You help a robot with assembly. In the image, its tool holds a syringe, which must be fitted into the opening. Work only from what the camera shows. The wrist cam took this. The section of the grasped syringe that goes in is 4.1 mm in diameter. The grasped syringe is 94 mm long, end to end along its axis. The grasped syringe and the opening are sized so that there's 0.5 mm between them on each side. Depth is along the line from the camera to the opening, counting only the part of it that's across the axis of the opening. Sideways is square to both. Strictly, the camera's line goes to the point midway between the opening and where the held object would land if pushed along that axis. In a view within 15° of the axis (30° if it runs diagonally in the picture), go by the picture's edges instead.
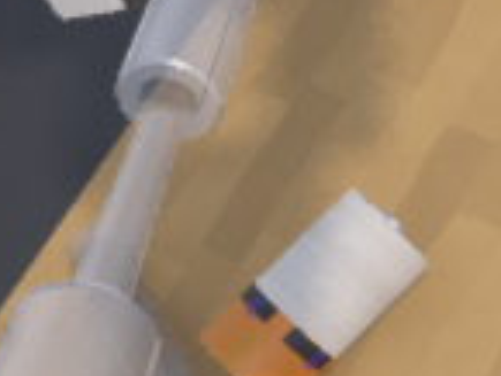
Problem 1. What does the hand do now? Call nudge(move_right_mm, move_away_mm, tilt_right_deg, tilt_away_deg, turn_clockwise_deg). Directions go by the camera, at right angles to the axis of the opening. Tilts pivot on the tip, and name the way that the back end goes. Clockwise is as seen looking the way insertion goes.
nudge(-0.1, -0.2, 0, 0, 0)

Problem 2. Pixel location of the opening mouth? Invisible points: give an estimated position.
[168, 103]

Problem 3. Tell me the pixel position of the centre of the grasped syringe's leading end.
[160, 126]

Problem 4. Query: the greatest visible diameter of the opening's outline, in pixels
66 px

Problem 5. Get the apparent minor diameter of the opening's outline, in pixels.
48 px

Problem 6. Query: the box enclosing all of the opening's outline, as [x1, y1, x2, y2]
[135, 77, 200, 127]

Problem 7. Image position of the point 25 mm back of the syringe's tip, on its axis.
[81, 349]

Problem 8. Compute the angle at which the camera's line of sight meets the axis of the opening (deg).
39 deg

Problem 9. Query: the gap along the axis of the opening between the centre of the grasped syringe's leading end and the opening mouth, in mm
2.9 mm

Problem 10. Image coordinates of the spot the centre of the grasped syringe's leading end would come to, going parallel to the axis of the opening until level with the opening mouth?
[168, 105]
